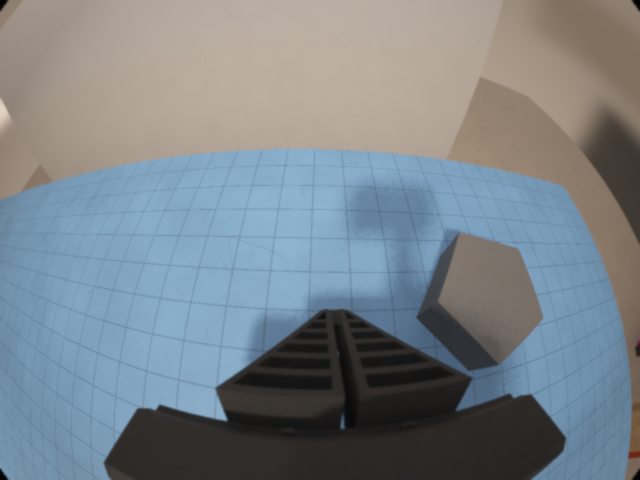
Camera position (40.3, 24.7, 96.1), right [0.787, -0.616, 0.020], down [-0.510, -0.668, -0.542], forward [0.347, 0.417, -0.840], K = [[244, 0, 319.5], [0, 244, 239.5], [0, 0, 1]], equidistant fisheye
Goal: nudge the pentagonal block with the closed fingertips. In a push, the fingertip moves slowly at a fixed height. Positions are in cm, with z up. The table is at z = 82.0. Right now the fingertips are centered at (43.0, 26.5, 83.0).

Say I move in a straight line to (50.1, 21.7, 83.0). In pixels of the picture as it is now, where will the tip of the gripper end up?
(466, 305)

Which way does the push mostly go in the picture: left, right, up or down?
right

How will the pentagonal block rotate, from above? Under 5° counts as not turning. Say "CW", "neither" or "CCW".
neither

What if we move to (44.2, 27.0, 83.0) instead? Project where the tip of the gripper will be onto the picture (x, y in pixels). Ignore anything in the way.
(343, 303)

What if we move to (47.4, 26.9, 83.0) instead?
(384, 272)

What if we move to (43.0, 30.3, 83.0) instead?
(292, 272)
